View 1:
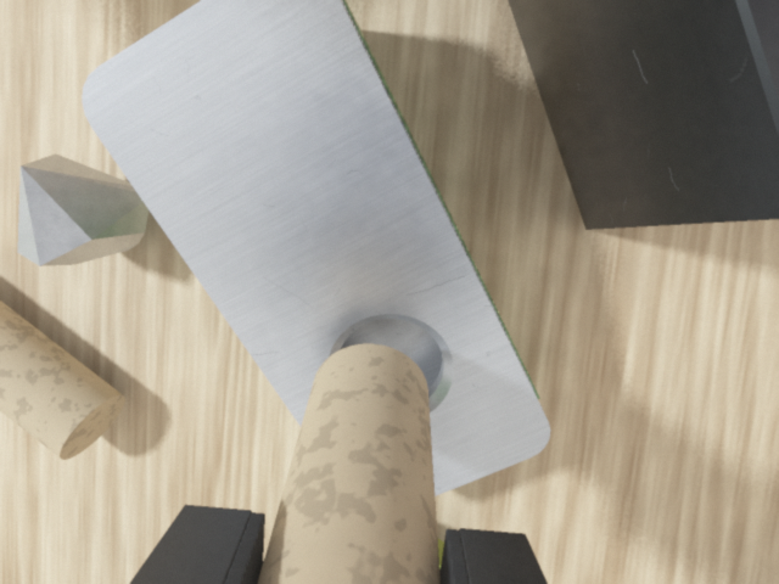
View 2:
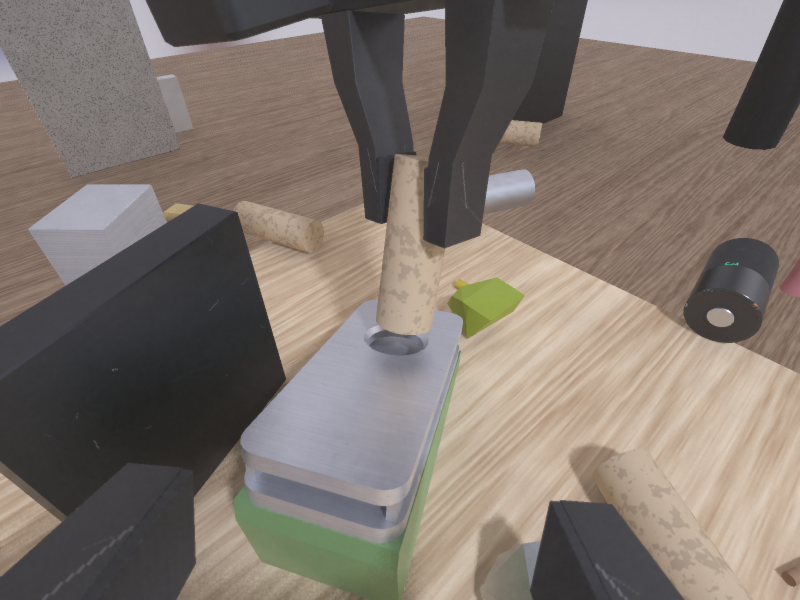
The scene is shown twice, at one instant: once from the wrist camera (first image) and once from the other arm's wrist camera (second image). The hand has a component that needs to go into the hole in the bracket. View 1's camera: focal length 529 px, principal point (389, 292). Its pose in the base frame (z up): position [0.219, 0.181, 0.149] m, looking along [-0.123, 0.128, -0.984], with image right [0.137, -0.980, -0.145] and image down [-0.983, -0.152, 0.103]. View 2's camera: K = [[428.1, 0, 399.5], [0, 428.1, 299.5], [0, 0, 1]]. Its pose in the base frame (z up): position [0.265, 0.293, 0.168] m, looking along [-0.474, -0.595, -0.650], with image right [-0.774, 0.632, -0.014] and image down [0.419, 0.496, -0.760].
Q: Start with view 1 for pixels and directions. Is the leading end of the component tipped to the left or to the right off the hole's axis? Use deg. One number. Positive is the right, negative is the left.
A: 1

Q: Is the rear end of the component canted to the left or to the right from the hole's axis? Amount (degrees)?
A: 1 degree left

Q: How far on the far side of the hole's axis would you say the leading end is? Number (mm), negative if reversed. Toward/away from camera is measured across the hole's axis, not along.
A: -0.4

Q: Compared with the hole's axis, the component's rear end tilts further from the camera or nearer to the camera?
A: further

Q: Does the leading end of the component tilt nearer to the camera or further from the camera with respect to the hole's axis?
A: nearer

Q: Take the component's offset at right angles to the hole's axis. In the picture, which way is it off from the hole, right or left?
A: left

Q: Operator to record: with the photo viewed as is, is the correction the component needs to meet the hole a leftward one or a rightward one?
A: Rightward

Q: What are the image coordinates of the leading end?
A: (370, 393)

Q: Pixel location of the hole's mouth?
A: (390, 371)

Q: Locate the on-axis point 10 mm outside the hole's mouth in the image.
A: (390, 397)

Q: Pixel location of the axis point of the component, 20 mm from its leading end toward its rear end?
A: (362, 466)

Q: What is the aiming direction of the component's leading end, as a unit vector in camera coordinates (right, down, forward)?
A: [0.03, -0.42, 0.91]

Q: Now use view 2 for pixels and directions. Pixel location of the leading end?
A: (403, 321)

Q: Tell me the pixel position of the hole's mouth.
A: (396, 338)

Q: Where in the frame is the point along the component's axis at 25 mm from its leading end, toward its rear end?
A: (412, 263)

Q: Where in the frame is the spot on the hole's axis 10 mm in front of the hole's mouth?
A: (397, 317)

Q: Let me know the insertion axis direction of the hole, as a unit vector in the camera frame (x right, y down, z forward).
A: [-0.07, 0.91, 0.40]

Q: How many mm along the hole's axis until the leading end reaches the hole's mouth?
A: 9.5 mm

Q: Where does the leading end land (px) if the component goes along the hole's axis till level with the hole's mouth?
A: (402, 342)

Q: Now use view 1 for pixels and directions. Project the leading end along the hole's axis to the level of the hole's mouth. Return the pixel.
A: (372, 369)
